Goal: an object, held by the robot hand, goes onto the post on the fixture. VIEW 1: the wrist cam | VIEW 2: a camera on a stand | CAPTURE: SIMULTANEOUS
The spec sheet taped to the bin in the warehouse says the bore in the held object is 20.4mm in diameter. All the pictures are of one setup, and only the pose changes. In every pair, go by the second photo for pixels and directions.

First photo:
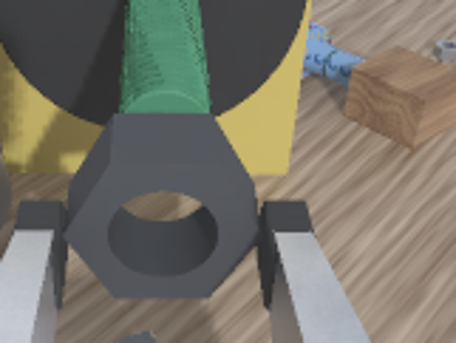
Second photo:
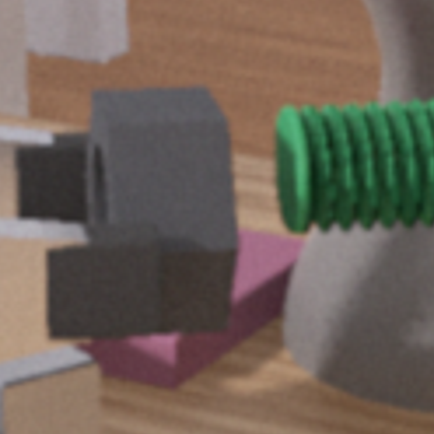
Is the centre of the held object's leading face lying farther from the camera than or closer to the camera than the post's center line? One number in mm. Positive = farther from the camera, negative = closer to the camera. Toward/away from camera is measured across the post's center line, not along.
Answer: +3
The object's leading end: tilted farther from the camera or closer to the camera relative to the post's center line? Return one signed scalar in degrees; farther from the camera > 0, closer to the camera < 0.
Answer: 0

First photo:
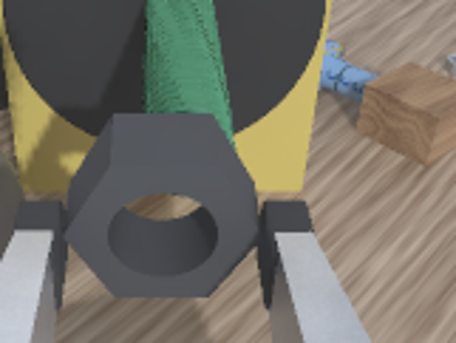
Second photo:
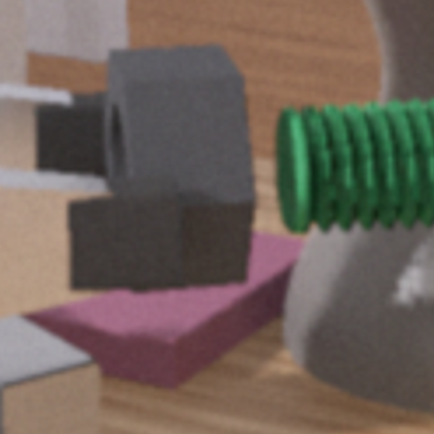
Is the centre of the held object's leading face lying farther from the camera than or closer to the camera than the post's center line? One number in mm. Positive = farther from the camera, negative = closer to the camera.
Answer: +6
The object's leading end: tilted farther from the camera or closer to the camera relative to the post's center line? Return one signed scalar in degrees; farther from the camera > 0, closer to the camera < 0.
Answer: 0

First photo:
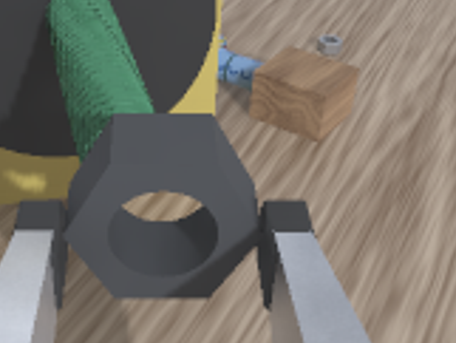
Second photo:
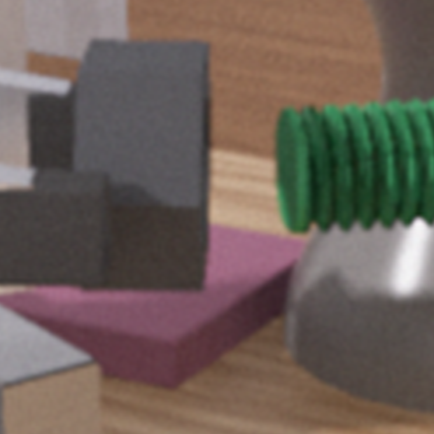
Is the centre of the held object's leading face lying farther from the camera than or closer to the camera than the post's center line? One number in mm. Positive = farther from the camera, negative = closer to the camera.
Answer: -6
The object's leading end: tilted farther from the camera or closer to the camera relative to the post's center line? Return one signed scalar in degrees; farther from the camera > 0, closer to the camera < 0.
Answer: -11

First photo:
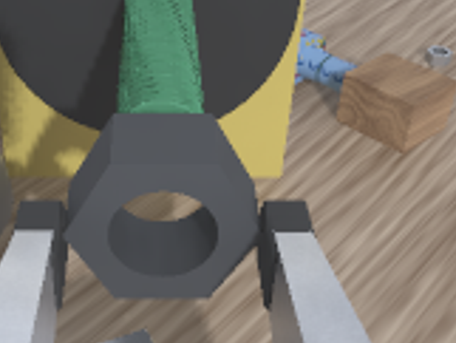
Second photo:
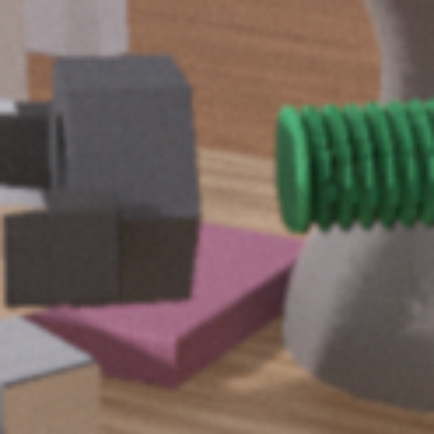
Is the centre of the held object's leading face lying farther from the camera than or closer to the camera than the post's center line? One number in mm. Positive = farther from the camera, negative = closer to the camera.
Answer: 0
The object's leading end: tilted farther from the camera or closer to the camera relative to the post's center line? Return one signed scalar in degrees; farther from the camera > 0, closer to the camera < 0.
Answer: 0

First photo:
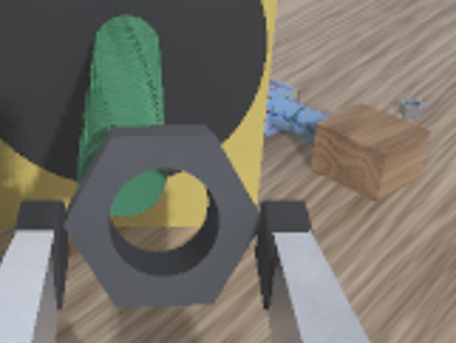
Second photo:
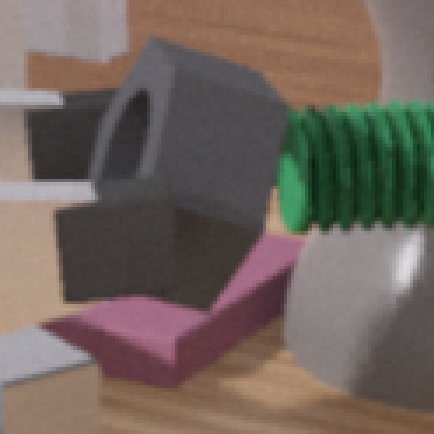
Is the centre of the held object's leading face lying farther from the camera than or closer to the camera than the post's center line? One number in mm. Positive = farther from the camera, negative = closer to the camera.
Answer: -7
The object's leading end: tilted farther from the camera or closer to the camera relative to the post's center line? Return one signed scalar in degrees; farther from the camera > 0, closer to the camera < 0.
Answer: +9

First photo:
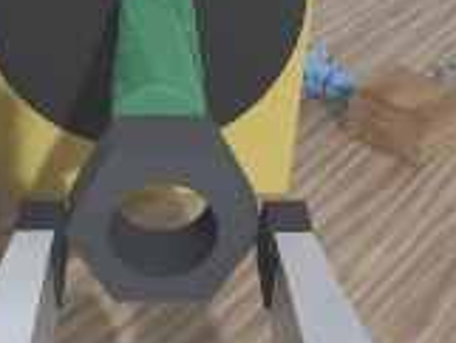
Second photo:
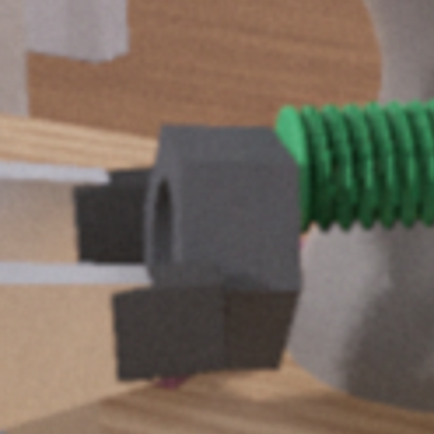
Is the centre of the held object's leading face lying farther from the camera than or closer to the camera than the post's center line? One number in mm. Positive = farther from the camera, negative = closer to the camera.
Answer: +3
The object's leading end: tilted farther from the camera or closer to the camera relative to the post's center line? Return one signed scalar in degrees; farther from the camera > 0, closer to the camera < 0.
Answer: +1
